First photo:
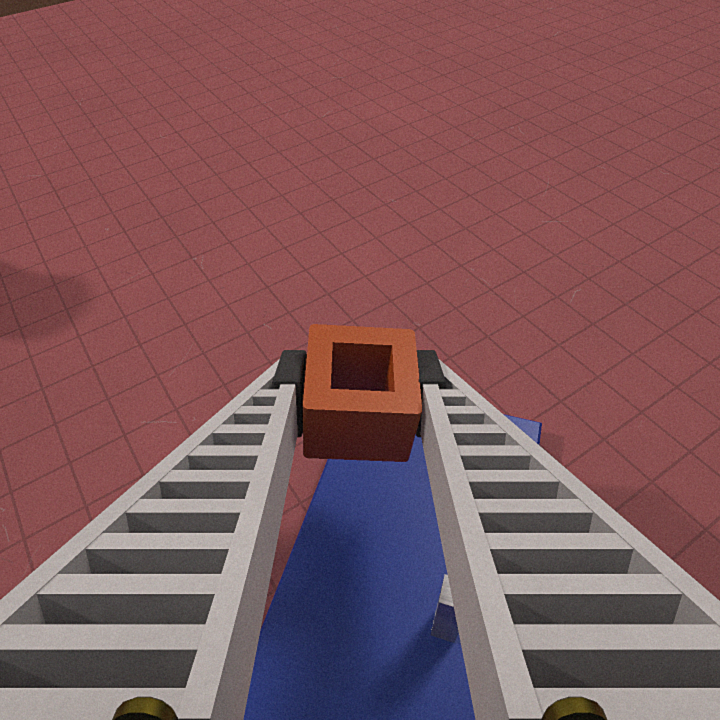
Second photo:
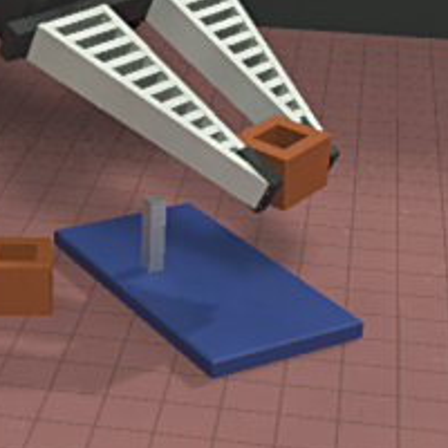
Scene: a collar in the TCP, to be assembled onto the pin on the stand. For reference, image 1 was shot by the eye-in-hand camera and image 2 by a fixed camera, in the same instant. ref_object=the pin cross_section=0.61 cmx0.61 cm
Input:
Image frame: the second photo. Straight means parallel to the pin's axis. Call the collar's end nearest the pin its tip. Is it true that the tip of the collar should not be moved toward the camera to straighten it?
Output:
No

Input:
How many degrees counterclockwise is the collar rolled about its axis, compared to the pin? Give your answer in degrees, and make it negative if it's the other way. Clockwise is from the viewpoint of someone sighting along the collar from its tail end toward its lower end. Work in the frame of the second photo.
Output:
17

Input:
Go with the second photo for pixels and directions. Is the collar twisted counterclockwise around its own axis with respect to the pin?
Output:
yes

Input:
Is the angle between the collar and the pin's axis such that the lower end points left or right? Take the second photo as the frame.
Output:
right

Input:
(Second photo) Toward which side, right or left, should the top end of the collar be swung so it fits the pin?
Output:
right

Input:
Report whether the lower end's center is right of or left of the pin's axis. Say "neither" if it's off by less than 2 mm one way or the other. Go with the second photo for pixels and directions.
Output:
right

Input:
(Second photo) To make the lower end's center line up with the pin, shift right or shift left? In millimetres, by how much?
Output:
43.5 mm left

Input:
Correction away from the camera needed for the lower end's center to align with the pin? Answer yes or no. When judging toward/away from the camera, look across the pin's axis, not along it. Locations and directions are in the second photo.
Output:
yes

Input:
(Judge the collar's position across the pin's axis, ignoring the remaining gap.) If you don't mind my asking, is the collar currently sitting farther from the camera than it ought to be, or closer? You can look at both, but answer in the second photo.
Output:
closer
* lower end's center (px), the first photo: [356, 417]
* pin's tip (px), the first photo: [455, 592]
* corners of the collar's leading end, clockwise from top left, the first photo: [308, 376], [403, 381], [409, 463], [302, 458]
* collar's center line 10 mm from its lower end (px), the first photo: [359, 392]
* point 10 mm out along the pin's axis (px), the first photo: [460, 576]
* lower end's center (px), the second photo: [278, 187]
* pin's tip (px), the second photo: [154, 198]
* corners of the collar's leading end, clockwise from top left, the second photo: [228, 189], [272, 163], [328, 185], [284, 212]
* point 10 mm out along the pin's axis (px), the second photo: [155, 172]
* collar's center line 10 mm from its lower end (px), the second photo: [279, 161]
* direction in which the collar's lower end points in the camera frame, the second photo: [0.04, 0.78, 0.63]
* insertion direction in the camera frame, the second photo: [-0.01, 0.84, 0.54]
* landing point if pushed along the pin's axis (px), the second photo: [276, 213]
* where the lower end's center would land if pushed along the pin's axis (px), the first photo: [357, 438]

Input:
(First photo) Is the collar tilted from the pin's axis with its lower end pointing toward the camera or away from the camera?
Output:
toward

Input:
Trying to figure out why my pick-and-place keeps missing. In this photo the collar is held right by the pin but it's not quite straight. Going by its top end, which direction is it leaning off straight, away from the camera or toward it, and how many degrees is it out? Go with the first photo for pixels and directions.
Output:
Away from the camera, 3°
